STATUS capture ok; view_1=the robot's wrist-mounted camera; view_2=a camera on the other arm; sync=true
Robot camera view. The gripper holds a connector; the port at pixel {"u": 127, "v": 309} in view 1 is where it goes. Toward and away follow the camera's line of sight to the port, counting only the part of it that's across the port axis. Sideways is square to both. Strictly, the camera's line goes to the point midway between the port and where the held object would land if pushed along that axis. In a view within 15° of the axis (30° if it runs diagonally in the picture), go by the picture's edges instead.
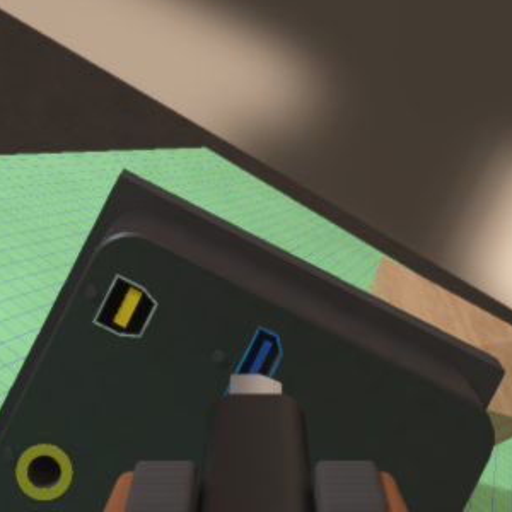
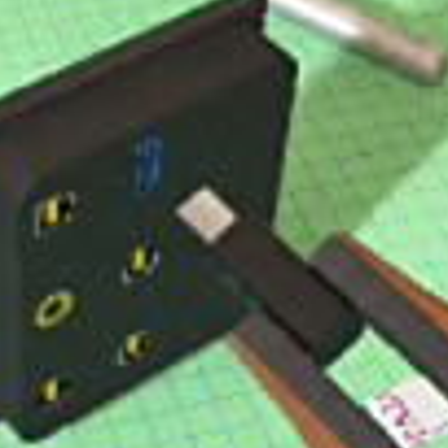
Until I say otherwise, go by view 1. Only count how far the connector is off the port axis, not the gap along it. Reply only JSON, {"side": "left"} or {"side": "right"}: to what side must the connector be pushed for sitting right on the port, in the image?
{"side": "left"}

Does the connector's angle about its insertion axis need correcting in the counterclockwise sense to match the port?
No.

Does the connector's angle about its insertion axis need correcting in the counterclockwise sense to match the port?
No.

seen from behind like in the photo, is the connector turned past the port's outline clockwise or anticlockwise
anticlockwise

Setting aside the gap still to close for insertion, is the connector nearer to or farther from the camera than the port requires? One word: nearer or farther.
farther

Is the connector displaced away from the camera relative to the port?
Yes
